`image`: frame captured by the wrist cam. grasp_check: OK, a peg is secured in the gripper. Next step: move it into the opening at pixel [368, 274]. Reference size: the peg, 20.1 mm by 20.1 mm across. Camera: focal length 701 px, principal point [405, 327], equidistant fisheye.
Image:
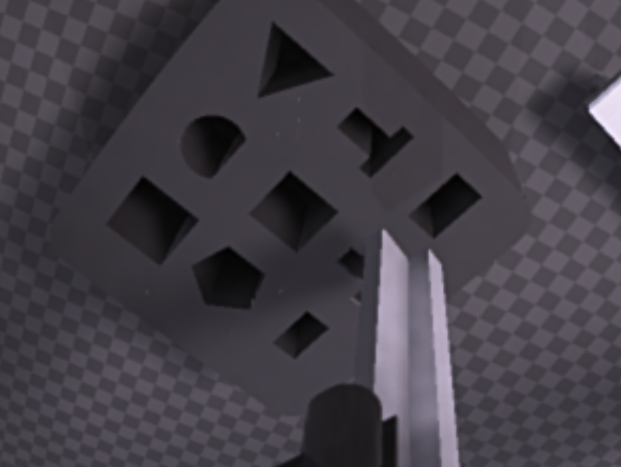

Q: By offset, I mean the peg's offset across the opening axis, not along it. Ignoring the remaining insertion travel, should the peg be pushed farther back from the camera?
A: Yes.

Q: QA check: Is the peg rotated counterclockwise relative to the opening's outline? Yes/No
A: No

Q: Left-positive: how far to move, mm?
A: 8.0 mm

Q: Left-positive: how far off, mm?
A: -8.0 mm
